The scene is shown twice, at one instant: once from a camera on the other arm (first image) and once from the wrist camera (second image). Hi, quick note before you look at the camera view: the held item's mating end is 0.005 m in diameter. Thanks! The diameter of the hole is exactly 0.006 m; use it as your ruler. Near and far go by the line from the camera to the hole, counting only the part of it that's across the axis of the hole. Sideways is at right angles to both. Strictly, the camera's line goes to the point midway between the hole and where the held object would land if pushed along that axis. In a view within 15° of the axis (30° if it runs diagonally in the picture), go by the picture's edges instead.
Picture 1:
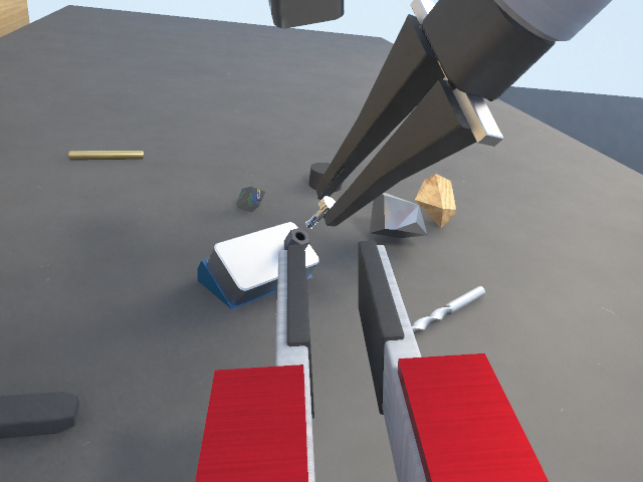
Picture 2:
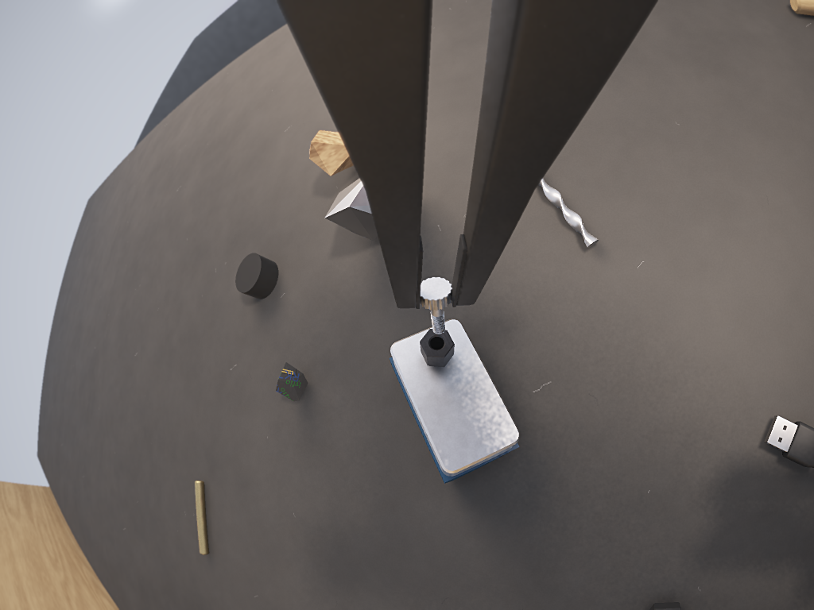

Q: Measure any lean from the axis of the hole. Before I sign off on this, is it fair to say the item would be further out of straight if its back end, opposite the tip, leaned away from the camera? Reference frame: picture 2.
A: Yes

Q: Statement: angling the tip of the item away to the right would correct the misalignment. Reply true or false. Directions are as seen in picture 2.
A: false

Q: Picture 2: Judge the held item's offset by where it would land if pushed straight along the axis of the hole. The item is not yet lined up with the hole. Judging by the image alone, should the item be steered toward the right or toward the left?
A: Toward the left

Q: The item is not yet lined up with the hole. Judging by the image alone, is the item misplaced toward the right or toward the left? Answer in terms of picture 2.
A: Toward the right
